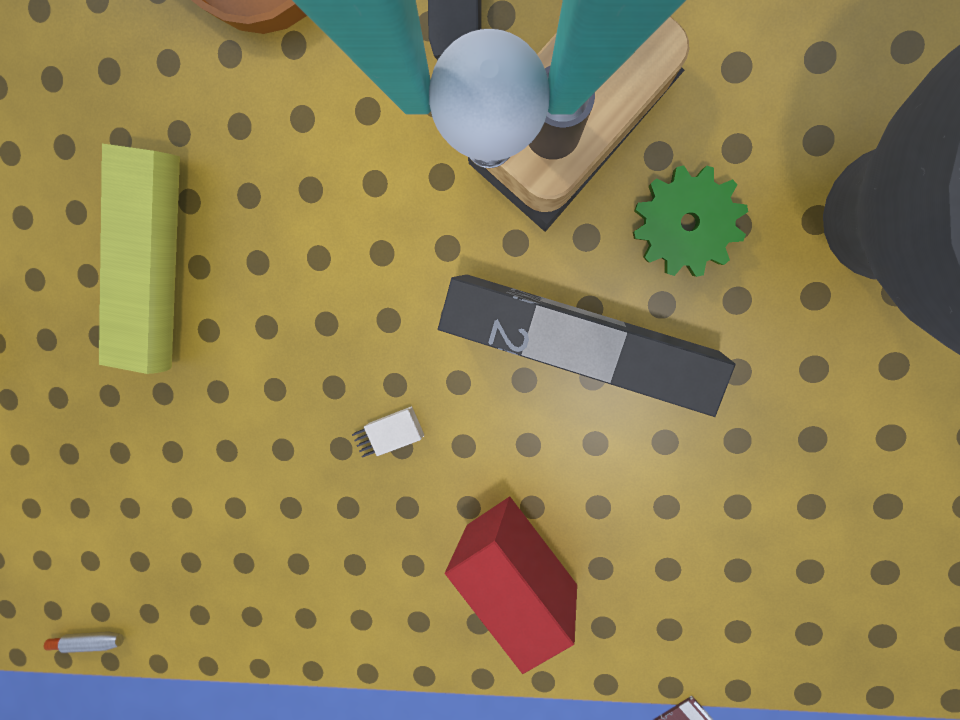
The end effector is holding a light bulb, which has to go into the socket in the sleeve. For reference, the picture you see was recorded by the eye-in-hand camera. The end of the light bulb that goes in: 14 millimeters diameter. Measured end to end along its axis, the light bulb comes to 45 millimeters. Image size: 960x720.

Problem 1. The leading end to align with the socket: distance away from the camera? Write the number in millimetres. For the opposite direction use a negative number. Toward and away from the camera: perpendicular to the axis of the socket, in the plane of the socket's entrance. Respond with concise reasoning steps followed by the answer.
Leading end at (489, 145), socket at (562, 95)
Gap along the axis ≈ 0.2 mm
Pushed straight in, it lands at (489, 145)
Its miss has a component of 60.2 px closer to the camera
Scale that way ≈ 3.54 px/mm
Offset = 60.2 / 3.54 = 17.0 mm
=> +17.0
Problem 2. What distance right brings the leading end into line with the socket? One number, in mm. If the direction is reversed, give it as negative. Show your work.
Leading end at (489, 145), socket at (562, 95)
Gap along the axis ≈ 0.2 mm
Pushed straight in, it lands at (489, 145)
Its miss has a component of 65.4 px left
Scale that way ≈ 3.54 px/mm
Offset = 65.4 / 3.54 = 18.5 mm
=> +18.5
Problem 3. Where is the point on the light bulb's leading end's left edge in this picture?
(465, 141)
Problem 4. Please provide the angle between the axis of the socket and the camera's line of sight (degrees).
24°
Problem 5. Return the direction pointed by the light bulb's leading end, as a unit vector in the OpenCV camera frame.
[0.00, 0.00, 1.00]
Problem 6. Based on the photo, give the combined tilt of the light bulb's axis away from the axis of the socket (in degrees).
0°
